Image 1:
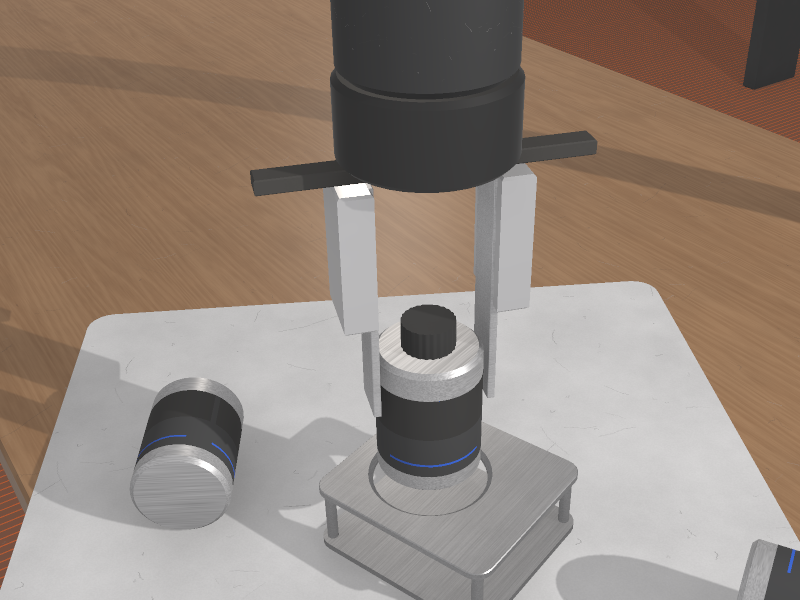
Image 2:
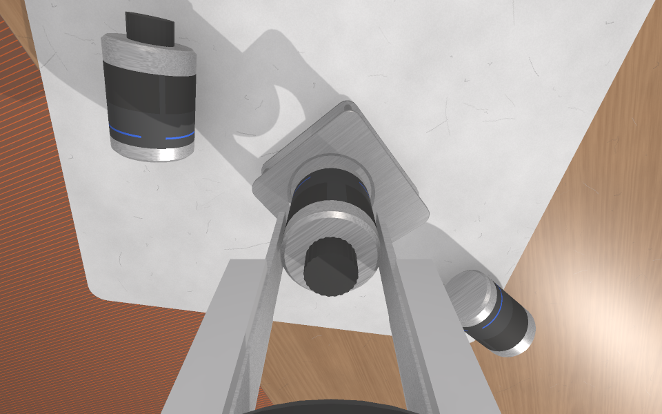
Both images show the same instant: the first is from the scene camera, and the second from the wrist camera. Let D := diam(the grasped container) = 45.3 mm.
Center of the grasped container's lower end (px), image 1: [428, 457]
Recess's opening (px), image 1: [430, 471]
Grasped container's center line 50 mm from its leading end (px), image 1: [428, 365]
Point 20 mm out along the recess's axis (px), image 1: [429, 436]
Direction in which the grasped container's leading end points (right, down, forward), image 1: [0.02, 0.84, 0.53]
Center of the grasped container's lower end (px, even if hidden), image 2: [330, 197]
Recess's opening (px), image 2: [331, 195]
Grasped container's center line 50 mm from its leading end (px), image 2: [330, 244]
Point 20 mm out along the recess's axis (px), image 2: [330, 210]
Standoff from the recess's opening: 7 mm
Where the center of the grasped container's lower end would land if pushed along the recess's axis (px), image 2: [331, 193]
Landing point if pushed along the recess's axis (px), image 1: [429, 469]

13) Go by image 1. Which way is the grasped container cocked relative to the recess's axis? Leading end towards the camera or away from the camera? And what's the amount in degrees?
0 degrees

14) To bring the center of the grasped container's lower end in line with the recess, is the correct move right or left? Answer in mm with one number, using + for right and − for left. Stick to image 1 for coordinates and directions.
0

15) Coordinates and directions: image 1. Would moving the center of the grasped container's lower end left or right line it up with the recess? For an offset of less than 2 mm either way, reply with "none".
none

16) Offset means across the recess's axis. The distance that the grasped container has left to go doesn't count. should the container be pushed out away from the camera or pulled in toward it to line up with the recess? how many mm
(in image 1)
pulled in toward the camera, 2 mm

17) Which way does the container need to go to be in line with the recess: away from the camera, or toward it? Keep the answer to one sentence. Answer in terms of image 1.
It needs to go toward the camera.

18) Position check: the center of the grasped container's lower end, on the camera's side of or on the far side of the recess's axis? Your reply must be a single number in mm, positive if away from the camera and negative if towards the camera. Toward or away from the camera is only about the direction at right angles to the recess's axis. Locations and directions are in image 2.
-2

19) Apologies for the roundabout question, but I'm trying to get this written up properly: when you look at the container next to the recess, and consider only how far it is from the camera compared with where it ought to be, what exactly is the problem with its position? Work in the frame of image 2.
It's too close to the camera

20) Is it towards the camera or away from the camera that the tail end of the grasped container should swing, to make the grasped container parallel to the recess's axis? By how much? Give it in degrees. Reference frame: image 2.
0 degrees
